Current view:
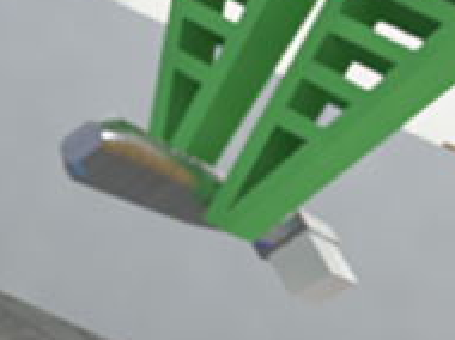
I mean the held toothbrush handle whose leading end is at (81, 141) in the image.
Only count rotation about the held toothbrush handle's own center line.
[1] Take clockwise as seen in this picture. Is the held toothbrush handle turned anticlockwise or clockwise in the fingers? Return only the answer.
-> Clockwise
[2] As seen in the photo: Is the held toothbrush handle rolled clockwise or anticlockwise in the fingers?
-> Clockwise
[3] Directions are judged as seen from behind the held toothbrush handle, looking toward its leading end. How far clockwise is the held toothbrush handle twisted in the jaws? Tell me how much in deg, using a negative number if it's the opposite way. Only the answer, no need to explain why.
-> -27
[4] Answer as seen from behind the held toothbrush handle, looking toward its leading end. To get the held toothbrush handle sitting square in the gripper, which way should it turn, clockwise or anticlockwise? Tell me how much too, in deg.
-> Clockwise, 27 degrees
